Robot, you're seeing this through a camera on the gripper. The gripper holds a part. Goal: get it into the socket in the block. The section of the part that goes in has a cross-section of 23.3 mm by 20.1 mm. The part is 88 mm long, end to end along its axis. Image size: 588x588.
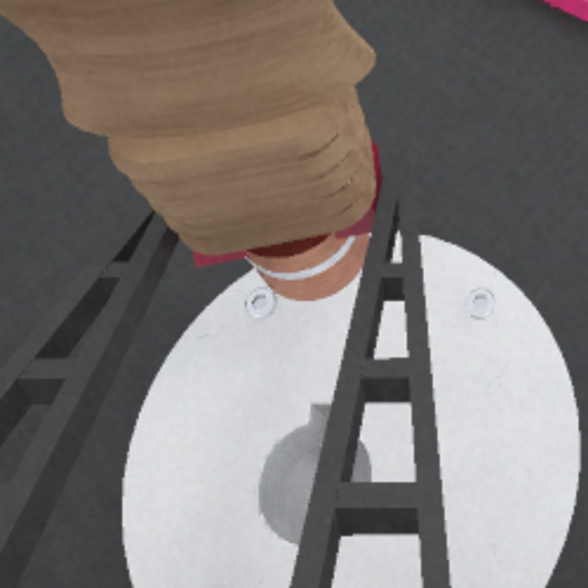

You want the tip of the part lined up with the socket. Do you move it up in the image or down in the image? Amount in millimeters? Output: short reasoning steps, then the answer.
Leading end at (314, 247), socket at (315, 481)
Gap along the axis ≈ 26.5 mm
Pushed straight in, it lands at (340, 293)
Its miss has a component of 188.3 px up in the image
Scale that way ≈ 5.45 px/mm
Offset = 188.3 / 5.45 = 34.6 mm
Answer: 34.6 mm down

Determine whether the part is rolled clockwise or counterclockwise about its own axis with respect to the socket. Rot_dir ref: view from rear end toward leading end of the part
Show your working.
Across its leading end, its midline runs from (261, 258) to (367, 237)
Matched to the socket, that would run from (262, 247) to (367, 247)
So it's rolled about 12° counterclockwise
Answer: counterclockwise
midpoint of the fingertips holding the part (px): (299, 162)
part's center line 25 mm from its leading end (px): (283, 191)
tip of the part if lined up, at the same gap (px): (281, 457)
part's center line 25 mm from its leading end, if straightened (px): (282, 190)
